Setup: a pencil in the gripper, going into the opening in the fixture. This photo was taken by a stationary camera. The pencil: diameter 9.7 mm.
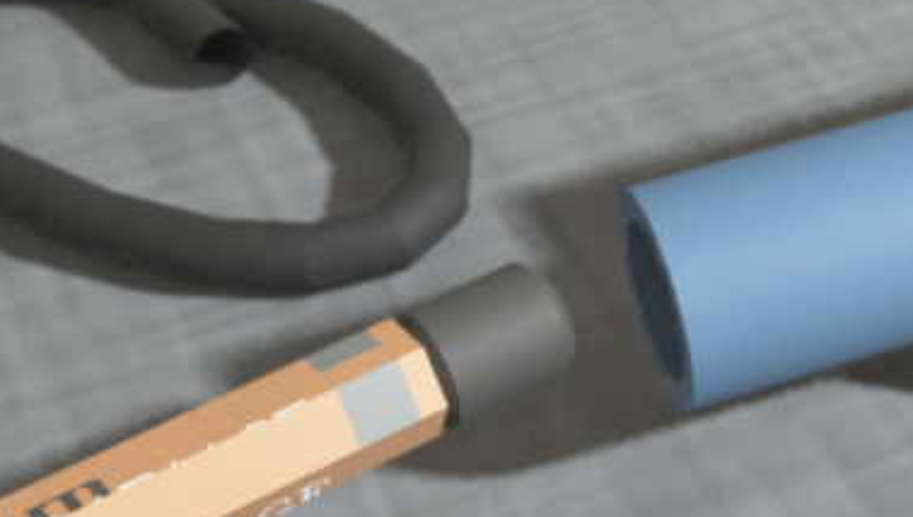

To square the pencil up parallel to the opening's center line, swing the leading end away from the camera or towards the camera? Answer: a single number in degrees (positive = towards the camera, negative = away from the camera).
13
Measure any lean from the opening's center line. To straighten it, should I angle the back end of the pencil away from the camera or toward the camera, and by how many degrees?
Away from the camera, 13 degrees
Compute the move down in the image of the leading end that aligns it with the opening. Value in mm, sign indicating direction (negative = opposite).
1
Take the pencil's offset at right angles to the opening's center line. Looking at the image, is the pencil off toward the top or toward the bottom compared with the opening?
It's off toward the top of the image.
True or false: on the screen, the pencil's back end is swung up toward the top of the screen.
False
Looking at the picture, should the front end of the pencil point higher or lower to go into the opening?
lower
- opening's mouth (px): (654, 300)
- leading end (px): (547, 313)
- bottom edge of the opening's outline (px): (678, 383)
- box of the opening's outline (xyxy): [626, 218, 683, 383]
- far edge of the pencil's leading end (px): (531, 320)
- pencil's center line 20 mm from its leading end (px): (321, 421)
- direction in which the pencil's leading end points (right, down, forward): [0.79, -0.39, 0.47]
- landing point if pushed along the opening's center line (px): (648, 284)
